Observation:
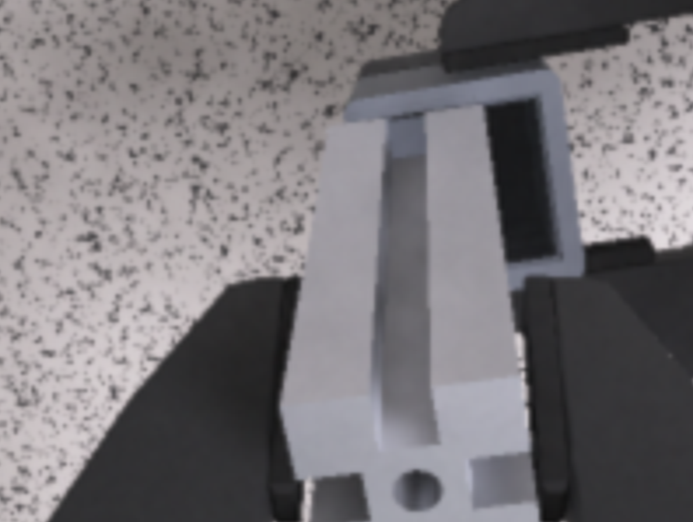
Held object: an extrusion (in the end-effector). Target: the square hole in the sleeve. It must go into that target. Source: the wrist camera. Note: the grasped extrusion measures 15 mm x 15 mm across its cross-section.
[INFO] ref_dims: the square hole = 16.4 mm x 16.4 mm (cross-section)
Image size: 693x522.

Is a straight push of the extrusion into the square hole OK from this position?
Not yet. Swing the extrusion's tail end 11° up in the image, pivoting on its tip. Shift the extrusion 5.0 mm right and 1.0 mm down in the image. Then slide it straight in.
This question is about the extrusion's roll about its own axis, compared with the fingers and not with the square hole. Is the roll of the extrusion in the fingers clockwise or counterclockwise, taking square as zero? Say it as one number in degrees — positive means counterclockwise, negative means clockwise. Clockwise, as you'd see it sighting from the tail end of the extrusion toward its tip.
8
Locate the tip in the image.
[417, 186]
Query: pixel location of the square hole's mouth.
[466, 192]
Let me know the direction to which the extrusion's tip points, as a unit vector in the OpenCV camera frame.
[-0.01, -0.45, 0.89]
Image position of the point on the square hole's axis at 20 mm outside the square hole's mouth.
[474, 237]
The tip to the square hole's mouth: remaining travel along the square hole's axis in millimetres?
Unclear when looking along the axis: probably 0 to 11 mm. A side view would settle it.
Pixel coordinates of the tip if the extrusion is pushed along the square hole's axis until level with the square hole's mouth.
[417, 182]
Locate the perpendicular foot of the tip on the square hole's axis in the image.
[467, 197]
